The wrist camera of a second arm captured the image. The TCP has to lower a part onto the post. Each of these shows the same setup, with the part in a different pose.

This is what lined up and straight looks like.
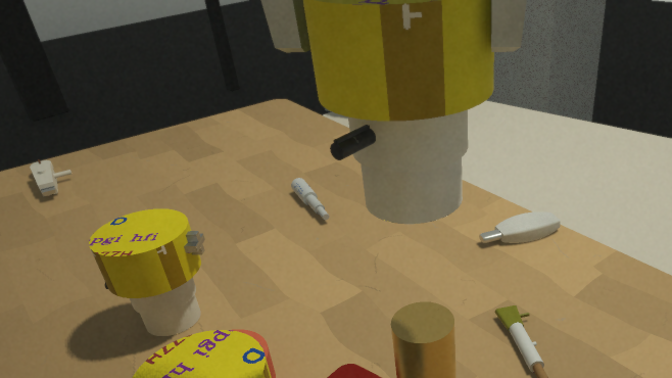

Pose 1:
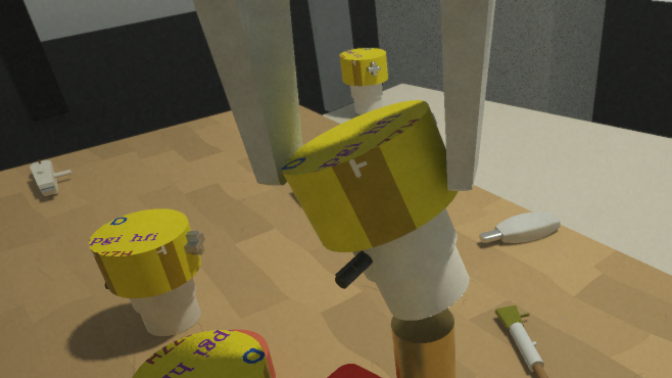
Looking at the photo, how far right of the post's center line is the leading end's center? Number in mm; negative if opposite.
2.4
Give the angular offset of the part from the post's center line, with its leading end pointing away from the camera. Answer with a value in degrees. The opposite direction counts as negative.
-6
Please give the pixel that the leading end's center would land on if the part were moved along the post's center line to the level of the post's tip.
x=430, y=318

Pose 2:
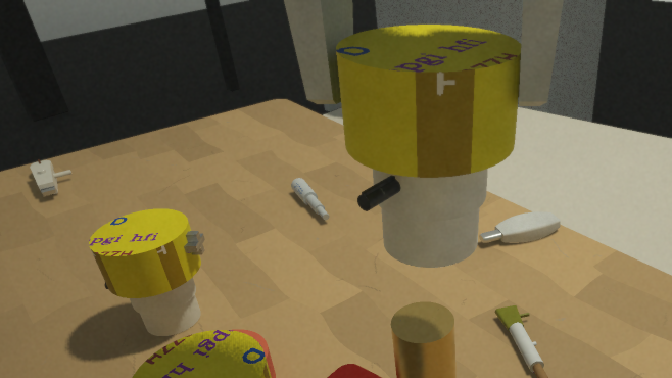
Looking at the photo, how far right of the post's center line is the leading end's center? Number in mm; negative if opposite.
3.5
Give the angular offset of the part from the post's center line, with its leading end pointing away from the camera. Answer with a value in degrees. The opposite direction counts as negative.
1
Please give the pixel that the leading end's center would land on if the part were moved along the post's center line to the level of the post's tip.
x=435, y=326

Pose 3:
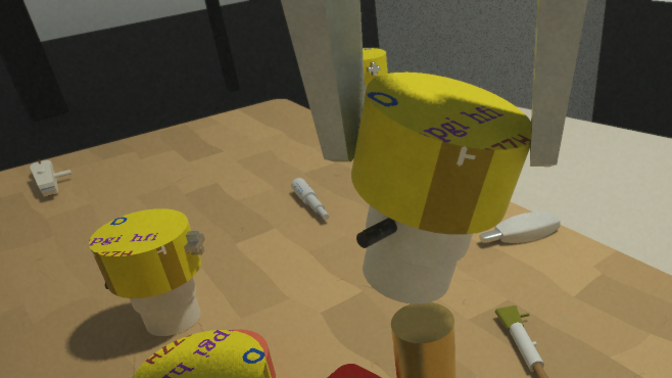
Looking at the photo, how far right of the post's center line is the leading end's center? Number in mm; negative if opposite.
-3.5
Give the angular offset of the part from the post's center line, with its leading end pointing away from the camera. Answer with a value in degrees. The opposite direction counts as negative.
4
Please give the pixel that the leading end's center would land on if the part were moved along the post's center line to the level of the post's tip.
x=410, y=322

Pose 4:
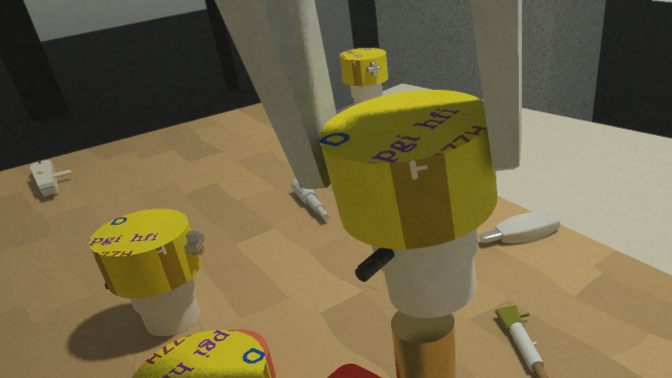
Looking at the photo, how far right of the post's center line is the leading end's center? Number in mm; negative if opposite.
3.4
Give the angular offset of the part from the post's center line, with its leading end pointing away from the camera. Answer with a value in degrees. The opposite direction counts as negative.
3
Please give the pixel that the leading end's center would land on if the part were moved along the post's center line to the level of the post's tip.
x=434, y=324

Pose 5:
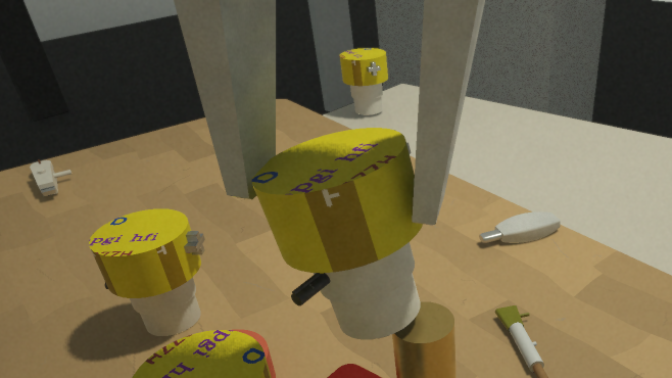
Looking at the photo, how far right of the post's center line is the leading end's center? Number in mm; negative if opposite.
-11.9
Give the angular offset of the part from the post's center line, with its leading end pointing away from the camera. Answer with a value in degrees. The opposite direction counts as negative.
-3
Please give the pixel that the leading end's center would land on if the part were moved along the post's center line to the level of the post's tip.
x=380, y=318

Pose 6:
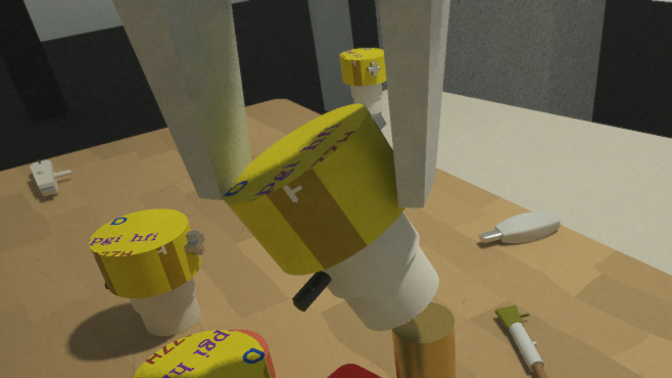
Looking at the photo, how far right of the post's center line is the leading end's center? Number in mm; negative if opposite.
-5.6
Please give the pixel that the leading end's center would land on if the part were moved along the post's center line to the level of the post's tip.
x=403, y=329

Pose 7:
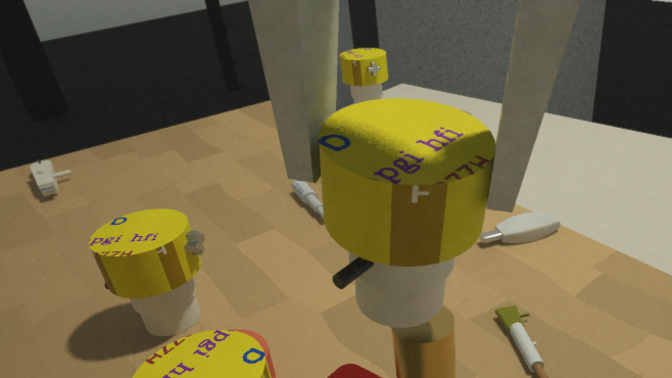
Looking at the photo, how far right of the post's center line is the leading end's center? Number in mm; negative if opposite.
-5.7
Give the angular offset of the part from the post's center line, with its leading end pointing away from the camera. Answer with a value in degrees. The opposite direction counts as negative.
7
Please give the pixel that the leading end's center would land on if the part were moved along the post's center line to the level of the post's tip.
x=402, y=327
